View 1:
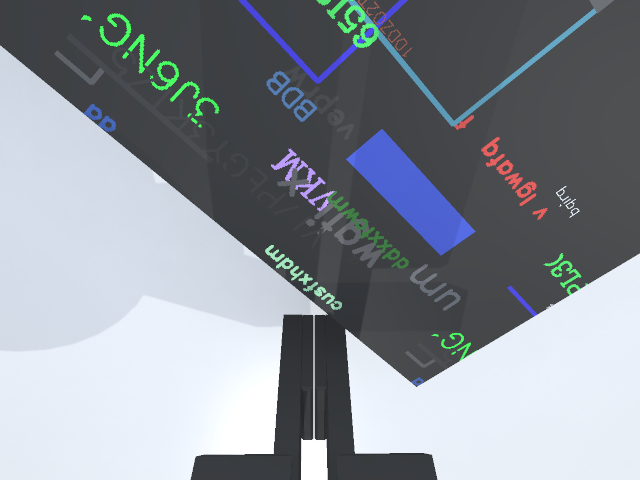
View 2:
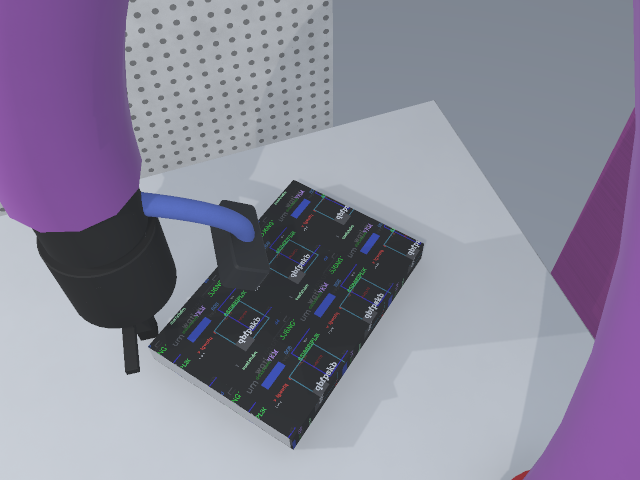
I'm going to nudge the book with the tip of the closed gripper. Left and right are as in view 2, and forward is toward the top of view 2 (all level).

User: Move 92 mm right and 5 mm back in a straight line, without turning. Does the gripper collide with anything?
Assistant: Yes.
